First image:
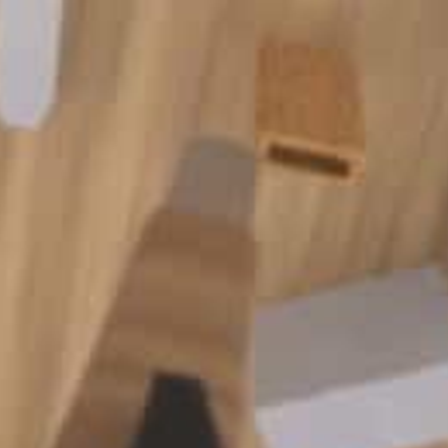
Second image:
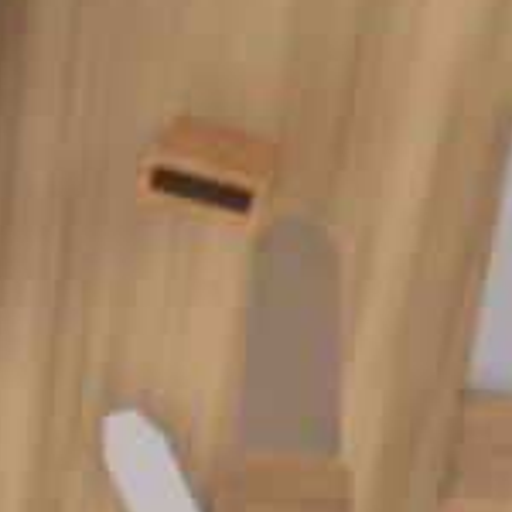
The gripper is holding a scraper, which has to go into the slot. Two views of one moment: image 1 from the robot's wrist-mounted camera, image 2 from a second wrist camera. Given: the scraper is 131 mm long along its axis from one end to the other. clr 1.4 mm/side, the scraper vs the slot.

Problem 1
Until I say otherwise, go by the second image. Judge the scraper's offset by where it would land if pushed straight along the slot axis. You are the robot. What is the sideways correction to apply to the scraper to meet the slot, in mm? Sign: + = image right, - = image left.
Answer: -16 mm
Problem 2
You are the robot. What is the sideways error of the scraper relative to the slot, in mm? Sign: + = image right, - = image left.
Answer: +16 mm
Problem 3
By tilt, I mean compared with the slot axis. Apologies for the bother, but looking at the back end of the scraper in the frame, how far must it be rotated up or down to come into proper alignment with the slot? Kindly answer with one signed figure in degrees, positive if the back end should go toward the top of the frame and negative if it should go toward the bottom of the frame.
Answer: +18°
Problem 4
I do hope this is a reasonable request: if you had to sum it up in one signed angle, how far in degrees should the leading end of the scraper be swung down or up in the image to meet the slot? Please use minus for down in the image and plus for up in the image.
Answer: -18°
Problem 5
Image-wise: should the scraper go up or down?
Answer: Up
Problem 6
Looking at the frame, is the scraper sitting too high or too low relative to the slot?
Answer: Too low
